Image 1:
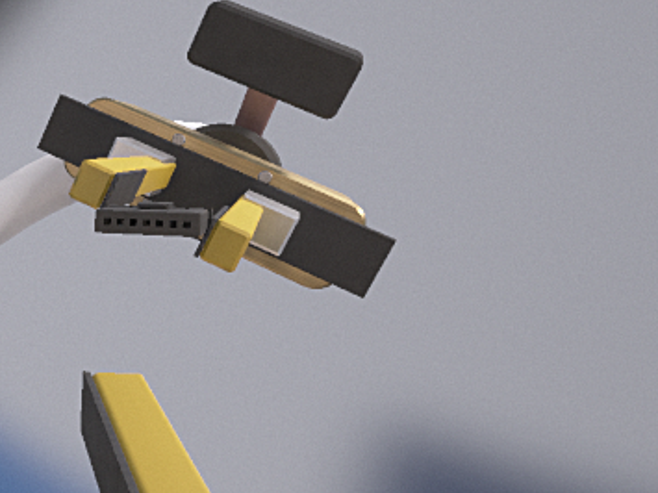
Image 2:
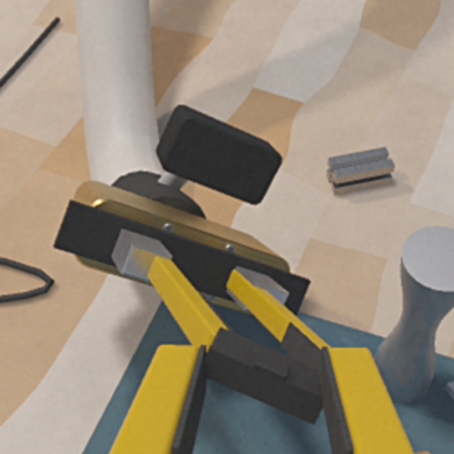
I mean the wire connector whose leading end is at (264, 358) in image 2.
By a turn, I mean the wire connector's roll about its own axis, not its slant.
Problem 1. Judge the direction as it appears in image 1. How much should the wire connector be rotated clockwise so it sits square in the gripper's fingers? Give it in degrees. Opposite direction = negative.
23

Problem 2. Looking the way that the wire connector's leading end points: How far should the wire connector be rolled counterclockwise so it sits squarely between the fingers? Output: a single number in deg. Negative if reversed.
23

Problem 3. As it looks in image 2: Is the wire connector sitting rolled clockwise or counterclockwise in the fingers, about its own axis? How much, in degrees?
23° clockwise

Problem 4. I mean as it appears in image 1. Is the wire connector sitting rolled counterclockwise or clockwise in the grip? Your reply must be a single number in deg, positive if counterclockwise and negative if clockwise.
23

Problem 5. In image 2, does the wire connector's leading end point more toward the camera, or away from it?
away
